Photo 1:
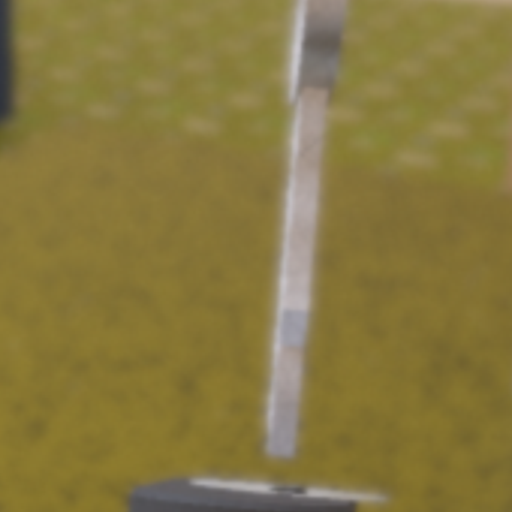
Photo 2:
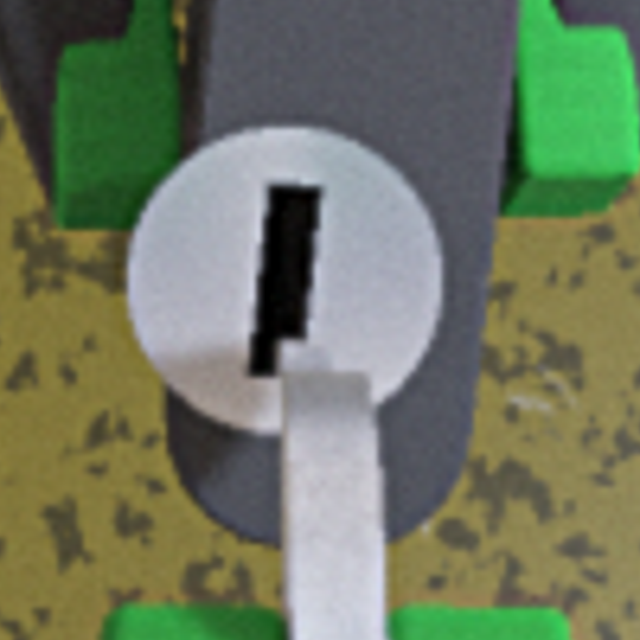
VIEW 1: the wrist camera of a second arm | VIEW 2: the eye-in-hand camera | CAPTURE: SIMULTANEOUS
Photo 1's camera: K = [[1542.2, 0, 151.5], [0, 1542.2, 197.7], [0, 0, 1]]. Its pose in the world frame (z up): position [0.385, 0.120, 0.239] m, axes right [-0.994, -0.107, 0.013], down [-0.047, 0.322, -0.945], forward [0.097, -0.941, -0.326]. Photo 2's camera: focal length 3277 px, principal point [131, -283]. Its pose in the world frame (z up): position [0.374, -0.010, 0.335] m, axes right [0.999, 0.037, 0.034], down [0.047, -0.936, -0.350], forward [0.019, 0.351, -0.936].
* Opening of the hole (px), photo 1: [289, 490]
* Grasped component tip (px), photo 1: [280, 455]
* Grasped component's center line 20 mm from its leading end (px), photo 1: [302, 196]
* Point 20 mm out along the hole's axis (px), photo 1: [307, 223]
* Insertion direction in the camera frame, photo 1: [-0.08, 0.99, -0.14]
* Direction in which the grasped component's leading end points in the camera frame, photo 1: [-0.10, 0.99, -0.10]
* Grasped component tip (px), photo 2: [301, 370]
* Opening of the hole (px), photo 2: [284, 281]
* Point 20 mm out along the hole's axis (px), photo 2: [302, 420]
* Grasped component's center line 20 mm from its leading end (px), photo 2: [314, 509]
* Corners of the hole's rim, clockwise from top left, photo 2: [267, 180], [323, 186], [302, 381], [246, 375]
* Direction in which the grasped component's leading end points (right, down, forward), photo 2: [0.02, -0.08, 1.00]
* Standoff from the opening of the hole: 2.4 mm
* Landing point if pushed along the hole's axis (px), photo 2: [298, 354]
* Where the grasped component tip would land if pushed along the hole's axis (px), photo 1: [277, 487]

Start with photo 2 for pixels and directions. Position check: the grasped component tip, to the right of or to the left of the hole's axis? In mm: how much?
0.2 mm right

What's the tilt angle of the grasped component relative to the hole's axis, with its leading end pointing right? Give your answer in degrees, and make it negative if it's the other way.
1

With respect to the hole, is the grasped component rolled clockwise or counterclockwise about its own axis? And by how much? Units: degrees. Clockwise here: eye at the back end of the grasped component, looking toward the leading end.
6 degrees counterclockwise

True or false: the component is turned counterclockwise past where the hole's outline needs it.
True

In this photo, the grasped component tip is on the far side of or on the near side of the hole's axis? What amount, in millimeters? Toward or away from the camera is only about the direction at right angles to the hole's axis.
3.6 mm to the far side

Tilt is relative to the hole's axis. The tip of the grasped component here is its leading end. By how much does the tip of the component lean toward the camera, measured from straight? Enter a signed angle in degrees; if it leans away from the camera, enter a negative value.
-2°

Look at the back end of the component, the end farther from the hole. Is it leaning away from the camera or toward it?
Toward it

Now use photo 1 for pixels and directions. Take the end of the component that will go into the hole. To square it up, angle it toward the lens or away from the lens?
Toward the lens
